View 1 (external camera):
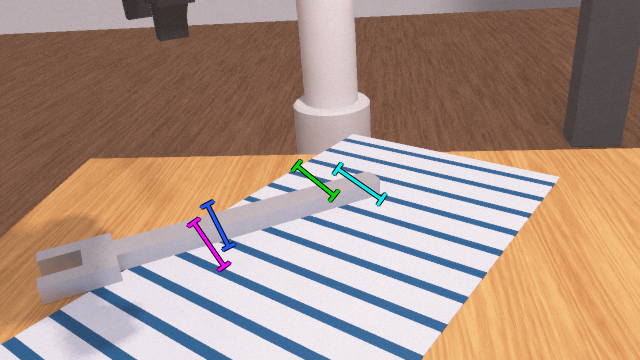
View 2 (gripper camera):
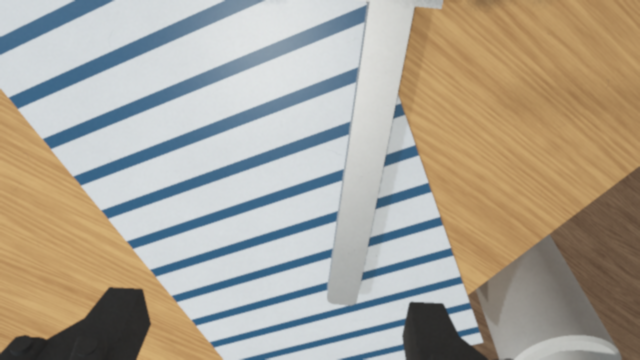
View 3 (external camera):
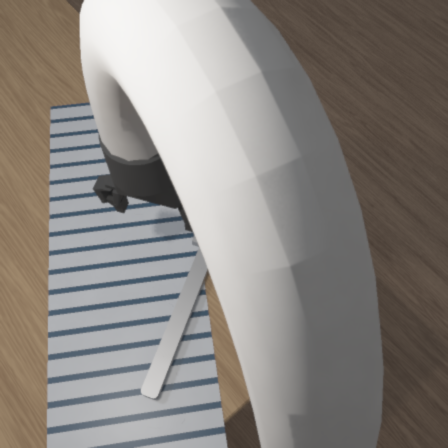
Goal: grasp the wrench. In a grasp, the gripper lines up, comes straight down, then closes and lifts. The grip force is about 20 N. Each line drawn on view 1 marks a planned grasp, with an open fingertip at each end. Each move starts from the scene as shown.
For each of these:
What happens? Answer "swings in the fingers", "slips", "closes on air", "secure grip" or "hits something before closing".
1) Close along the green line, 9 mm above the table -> hits something before closing
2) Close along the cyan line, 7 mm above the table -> swings in the fingers
